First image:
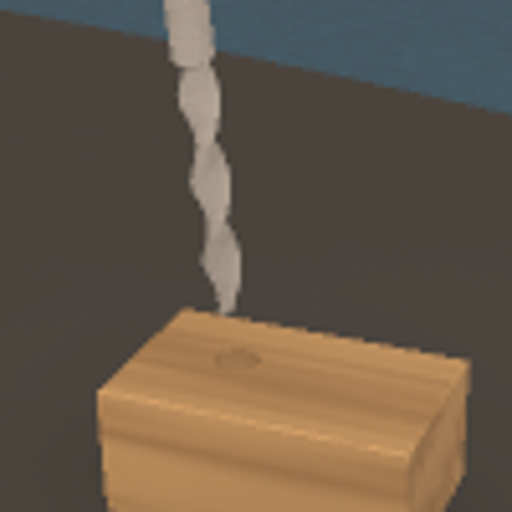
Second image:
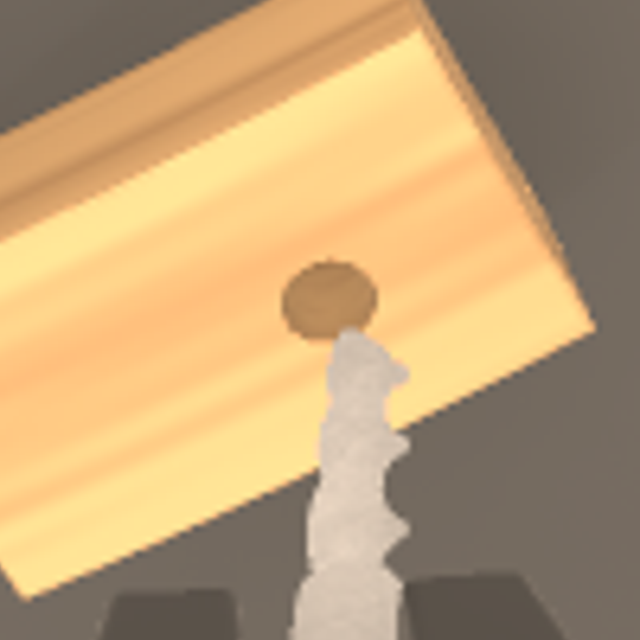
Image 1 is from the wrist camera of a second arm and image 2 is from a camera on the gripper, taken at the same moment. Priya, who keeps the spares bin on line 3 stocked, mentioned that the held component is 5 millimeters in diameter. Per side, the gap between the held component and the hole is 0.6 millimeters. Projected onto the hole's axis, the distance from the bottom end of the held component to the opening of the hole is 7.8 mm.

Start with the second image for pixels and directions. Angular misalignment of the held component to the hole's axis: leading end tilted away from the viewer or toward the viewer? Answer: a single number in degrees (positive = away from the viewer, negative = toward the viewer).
13
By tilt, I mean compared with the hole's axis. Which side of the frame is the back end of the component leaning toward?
Left
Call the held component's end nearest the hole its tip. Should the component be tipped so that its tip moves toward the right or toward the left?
Its tip should move toward the left.
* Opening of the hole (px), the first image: (236, 359)
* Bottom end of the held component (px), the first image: (227, 303)
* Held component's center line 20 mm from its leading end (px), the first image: (210, 180)
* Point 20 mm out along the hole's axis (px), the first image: (232, 223)
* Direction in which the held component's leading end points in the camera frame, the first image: [0.07, 0.72, 0.69]
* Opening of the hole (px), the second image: (329, 302)
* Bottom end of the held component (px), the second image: (369, 358)
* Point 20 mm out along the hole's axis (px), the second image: (361, 460)
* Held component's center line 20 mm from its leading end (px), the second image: (361, 471)
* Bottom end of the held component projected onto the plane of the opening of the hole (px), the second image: (356, 301)
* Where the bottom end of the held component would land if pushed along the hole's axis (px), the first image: (229, 354)
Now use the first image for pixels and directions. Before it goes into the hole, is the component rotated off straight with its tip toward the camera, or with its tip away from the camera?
It's rotated with its tip away from the camera.
